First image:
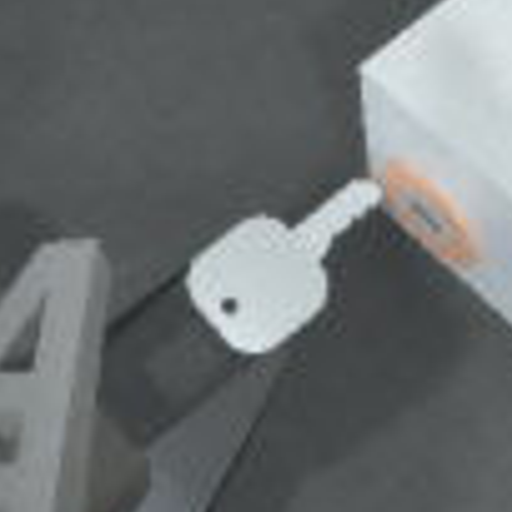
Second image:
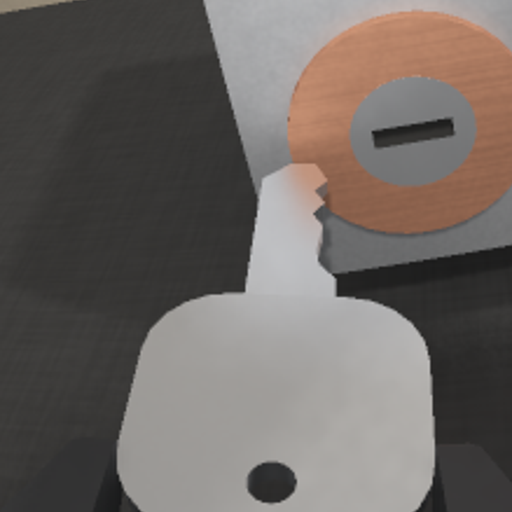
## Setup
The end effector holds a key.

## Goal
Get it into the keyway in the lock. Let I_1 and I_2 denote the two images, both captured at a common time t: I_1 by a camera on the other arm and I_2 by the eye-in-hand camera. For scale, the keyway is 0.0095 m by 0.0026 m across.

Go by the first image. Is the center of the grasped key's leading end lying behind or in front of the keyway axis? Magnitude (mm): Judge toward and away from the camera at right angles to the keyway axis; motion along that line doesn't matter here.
6.1 mm behind

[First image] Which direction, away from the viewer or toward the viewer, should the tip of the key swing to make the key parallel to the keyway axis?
Away

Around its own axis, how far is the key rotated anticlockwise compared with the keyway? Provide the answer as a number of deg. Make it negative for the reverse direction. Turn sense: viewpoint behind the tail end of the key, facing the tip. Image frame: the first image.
-10.8
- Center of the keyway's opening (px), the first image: (426, 217)
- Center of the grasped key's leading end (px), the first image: (377, 188)
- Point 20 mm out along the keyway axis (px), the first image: (359, 275)
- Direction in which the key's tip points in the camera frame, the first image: [0.74, -0.61, 0.28]
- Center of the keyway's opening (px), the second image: (413, 133)
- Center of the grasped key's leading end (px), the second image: (303, 170)
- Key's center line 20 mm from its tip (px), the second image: (291, 295)
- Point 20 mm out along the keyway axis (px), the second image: (431, 238)
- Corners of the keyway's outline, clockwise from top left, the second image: (371, 130), (452, 117), (454, 135), (375, 149)
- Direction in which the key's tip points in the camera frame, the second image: [0.04, -0.51, 0.86]
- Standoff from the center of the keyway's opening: 2.1 mm
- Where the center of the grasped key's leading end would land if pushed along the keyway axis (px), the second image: (304, 160)
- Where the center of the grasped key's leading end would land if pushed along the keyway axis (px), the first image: (384, 182)
